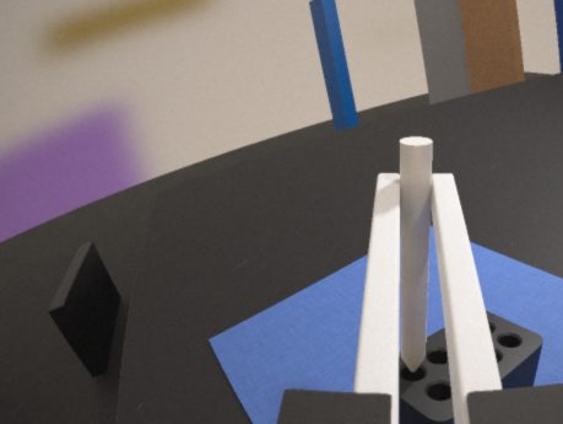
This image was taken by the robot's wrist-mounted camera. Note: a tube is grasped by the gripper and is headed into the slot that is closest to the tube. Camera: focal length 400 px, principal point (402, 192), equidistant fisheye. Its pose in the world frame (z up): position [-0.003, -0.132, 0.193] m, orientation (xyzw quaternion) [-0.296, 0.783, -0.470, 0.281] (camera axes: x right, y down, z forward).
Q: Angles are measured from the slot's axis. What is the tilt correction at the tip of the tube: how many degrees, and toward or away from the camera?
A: 6.6° toward the camera
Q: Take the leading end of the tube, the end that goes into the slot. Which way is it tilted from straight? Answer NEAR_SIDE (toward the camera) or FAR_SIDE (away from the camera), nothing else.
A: FAR_SIDE
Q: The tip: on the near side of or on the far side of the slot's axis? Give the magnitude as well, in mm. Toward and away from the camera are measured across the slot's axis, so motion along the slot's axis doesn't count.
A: 1.0 mm to the far side
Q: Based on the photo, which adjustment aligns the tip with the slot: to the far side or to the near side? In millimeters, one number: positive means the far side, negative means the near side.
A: -1.0
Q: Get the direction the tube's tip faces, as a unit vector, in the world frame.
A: [0.09, 0.14, -0.99]
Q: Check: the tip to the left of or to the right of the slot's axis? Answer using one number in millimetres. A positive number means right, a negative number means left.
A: 0.0
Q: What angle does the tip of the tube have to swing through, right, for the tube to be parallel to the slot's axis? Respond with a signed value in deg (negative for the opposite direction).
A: +0.2
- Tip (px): (412, 369)
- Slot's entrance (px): (412, 371)
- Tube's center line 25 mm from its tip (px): (413, 327)
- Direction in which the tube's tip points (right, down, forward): [0.00, 0.92, 0.38]
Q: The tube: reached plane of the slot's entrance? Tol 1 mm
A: Yes
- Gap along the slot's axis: 0.3 mm
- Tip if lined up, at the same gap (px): (412, 371)
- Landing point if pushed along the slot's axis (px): (412, 370)
